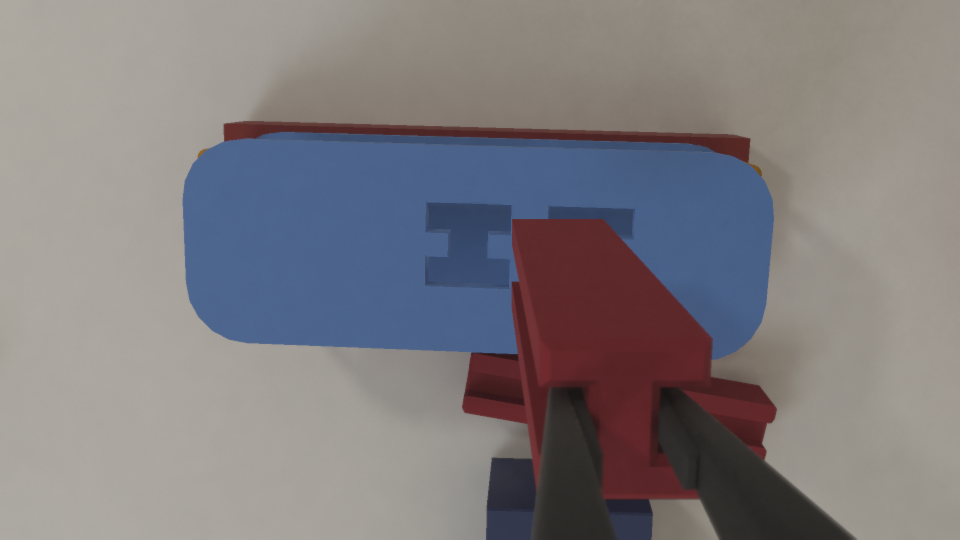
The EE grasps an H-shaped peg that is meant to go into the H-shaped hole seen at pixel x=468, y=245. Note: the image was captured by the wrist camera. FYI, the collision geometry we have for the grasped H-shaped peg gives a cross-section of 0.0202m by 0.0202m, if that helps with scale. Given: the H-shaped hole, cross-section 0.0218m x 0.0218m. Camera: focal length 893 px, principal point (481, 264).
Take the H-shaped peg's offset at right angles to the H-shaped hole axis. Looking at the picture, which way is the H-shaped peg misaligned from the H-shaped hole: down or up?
Up
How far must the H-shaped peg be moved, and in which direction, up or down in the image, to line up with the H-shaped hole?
2 mm down
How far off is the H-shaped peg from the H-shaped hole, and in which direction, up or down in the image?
2 mm up
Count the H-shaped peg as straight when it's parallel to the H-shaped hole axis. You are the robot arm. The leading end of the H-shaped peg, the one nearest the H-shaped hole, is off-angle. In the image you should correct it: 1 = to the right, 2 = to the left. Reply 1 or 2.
1
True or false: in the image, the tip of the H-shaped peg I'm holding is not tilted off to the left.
False
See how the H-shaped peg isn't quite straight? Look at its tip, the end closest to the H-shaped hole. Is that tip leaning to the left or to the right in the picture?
Left
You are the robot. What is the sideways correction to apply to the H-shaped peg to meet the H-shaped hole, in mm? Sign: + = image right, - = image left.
-22 mm
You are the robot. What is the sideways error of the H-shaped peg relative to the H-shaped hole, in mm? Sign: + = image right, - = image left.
+22 mm
